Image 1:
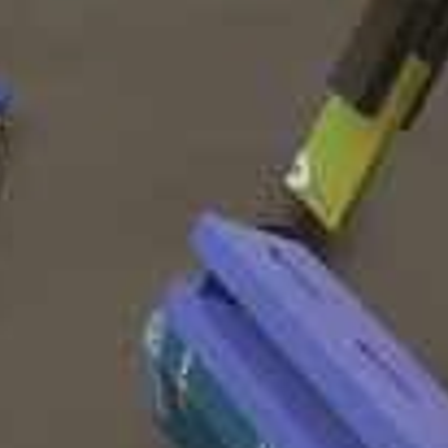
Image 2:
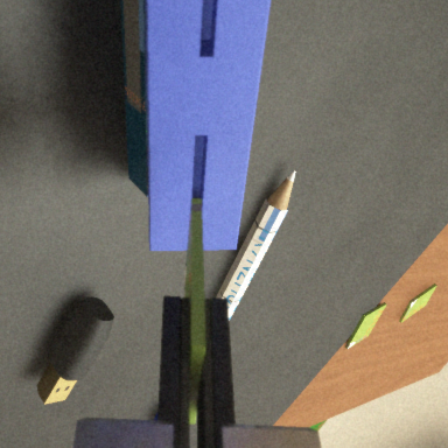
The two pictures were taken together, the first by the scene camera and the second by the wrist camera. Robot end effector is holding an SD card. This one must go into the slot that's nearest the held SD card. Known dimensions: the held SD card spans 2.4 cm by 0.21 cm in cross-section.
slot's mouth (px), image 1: [296, 275]
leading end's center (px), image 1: [314, 208]
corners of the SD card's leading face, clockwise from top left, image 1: [286, 181], [296, 185], [342, 237], [332, 232]
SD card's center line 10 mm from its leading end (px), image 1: [341, 156]
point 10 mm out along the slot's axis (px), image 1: [321, 221]
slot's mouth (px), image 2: [198, 181]
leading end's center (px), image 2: [192, 240]
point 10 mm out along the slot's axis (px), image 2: [202, 216]
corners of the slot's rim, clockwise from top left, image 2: [195, 135], [207, 135], [201, 222], [190, 222]
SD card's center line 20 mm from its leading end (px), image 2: [193, 324]
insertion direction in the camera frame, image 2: [-0.03, -0.66, 0.75]
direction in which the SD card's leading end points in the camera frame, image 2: [0.03, -0.64, 0.77]
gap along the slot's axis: 10.0 mm
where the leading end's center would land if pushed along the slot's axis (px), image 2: [189, 206]
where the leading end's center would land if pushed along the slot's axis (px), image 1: [290, 262]
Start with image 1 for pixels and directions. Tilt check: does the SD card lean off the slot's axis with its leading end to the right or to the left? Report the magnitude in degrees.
left, 3.6°
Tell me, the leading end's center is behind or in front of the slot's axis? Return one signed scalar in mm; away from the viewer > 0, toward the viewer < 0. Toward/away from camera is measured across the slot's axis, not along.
+7.1
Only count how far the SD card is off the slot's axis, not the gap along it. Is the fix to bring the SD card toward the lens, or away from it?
Toward the lens, 7.1 mm.
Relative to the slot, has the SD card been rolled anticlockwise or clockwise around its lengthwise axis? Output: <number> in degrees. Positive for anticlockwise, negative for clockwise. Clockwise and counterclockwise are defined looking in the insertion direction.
-1.3
